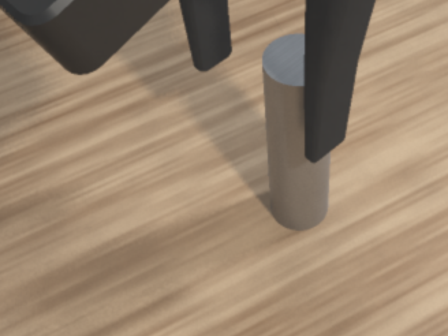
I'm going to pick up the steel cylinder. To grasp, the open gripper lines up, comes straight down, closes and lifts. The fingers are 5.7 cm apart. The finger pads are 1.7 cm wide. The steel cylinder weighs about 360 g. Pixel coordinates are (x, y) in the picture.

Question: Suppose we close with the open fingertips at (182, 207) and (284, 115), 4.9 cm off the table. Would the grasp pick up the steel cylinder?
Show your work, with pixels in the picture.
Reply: Way in: a finger hits the steel cylinder at (293, 45).
Answer: No.
